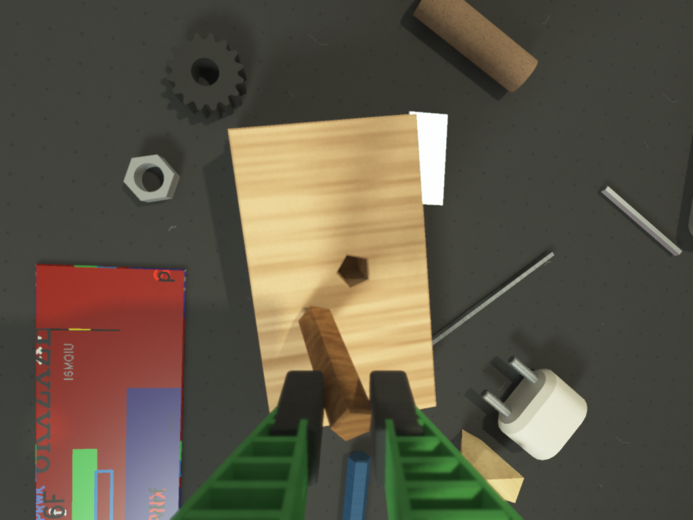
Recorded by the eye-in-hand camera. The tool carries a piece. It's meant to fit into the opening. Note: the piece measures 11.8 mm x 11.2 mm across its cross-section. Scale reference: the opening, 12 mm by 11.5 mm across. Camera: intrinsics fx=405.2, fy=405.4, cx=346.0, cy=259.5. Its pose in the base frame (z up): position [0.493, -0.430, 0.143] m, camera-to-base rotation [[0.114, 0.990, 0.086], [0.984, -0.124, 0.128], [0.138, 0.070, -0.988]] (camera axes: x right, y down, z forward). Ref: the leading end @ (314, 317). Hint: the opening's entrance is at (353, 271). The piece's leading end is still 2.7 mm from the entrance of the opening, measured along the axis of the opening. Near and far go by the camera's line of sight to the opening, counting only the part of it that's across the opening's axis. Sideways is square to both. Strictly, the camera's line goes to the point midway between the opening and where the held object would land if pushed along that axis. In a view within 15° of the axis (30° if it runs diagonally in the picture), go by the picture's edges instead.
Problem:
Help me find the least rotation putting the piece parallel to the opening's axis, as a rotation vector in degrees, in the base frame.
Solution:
[6, -19, -1]
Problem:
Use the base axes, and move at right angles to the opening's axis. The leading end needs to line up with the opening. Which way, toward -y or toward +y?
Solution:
+y
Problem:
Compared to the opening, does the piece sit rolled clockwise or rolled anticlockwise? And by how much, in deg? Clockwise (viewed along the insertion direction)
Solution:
6° clockwise
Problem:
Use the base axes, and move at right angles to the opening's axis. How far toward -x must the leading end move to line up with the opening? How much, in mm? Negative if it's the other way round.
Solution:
14.2
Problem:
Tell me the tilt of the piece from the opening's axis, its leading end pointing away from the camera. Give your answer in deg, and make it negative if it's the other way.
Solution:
-20
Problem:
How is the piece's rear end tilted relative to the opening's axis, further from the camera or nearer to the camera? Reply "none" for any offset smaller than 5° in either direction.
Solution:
Further
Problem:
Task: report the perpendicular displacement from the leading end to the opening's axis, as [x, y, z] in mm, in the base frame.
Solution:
[-14.2, 15.9, 1.4]
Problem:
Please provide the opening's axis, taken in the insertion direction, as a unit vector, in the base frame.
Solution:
[-0.10, 0.00, -1.00]
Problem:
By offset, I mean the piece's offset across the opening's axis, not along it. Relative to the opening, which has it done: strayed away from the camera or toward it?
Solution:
away
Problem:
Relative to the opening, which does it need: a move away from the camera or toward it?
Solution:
toward
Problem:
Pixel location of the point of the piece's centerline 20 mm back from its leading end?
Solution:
(328, 354)
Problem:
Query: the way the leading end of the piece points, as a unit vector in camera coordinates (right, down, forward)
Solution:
[-0.28, -0.46, 0.84]
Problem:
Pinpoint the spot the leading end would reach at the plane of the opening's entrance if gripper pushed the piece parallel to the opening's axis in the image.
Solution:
(314, 315)
